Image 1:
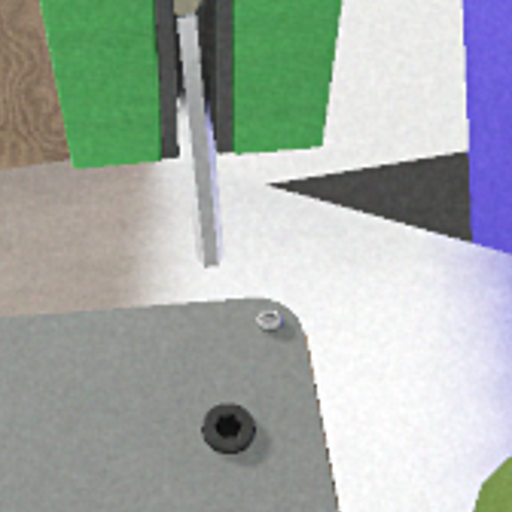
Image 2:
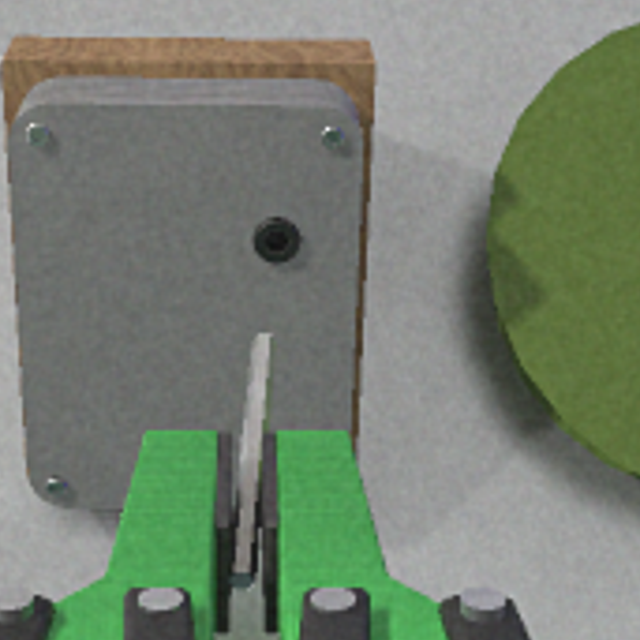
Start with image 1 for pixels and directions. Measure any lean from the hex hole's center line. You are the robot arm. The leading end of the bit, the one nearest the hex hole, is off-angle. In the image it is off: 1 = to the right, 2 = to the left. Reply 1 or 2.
1

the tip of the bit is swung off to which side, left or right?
right

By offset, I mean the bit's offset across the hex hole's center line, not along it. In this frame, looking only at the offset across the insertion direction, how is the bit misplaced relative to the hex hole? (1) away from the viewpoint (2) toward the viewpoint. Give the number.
1

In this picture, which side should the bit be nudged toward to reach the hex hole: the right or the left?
It should be nudged toward the right.

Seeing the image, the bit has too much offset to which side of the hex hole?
The left

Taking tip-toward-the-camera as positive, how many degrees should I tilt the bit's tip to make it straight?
8 degrees

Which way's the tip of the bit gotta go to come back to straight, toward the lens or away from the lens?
Toward

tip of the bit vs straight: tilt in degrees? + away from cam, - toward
+8°
